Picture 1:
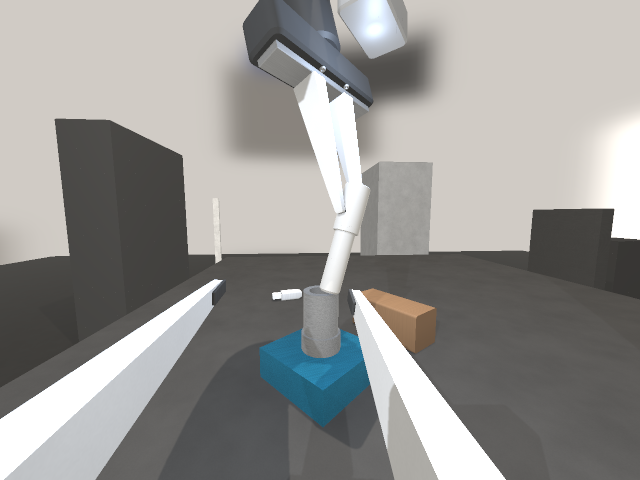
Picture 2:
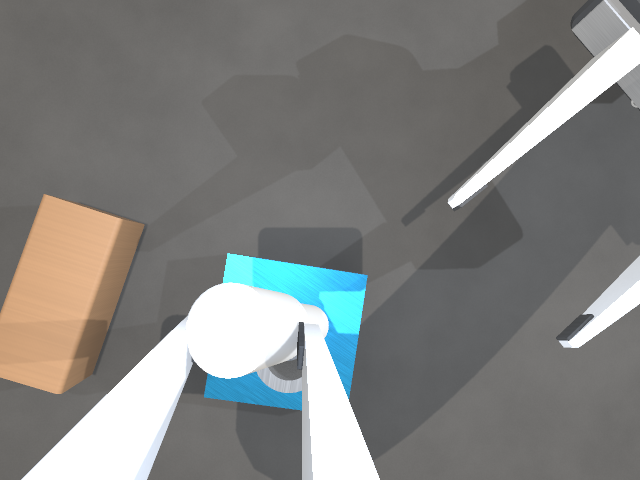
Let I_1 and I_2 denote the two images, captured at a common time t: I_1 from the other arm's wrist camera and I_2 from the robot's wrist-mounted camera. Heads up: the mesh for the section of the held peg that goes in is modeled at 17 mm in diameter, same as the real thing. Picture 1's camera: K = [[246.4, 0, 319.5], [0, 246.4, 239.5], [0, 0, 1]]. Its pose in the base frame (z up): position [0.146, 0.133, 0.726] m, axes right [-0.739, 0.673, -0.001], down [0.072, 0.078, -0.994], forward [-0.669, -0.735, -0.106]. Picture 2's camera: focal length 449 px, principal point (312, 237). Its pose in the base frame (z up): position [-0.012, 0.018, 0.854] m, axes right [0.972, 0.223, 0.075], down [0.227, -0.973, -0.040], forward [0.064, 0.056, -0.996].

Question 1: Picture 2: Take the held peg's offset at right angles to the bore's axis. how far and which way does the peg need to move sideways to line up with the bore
8.4 mm left

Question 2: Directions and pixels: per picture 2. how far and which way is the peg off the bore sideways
8.4 mm right

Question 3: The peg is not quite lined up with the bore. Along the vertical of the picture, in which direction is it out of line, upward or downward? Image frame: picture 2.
Upward

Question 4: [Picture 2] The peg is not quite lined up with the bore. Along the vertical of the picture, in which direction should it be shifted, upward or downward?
Downward

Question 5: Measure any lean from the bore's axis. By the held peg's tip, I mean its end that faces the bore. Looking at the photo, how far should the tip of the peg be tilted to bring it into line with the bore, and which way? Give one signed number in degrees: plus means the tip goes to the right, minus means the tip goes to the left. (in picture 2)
-16°

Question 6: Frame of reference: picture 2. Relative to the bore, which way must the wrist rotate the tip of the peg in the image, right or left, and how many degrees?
Left, 16 degrees

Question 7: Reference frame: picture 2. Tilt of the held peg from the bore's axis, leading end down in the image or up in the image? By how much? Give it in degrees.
down, 8°

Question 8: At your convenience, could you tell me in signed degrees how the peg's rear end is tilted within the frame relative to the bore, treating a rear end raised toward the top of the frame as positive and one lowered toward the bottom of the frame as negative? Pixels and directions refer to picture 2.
+8°
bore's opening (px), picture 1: (320, 290)
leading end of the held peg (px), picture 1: (328, 291)
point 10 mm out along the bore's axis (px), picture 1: (320, 279)
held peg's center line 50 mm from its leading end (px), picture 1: (345, 233)
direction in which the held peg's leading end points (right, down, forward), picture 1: [-0.27, 0.96, -0.05]
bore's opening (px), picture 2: (289, 356)
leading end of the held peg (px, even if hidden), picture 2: (309, 325)
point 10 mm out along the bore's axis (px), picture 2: (290, 362)
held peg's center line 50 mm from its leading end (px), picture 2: (276, 327)
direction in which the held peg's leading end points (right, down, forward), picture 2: [0.20, 0.18, 0.96]
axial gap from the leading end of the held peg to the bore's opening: 3.5 mm
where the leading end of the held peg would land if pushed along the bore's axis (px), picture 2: (309, 323)
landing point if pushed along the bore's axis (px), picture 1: (328, 295)

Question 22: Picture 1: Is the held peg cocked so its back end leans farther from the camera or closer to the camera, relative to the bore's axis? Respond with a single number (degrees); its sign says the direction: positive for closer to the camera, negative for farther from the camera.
-9
